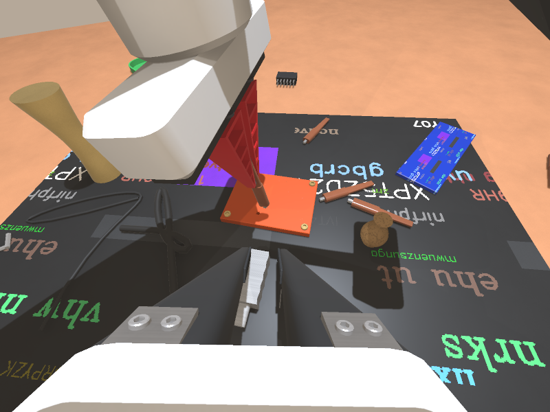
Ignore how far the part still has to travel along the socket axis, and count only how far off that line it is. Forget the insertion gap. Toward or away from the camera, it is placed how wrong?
Too much toward the camera
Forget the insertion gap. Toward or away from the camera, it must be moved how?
Away from the camera
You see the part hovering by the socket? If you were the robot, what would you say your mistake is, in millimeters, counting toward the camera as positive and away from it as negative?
+2.4 mm
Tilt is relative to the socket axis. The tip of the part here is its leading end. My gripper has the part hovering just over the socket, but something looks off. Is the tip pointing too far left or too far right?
Too far right.
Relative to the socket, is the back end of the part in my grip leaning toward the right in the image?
No
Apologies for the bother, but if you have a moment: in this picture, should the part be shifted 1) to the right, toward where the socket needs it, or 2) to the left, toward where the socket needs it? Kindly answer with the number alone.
2
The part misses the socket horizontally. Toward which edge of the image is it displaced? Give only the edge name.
right
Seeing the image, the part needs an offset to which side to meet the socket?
The left
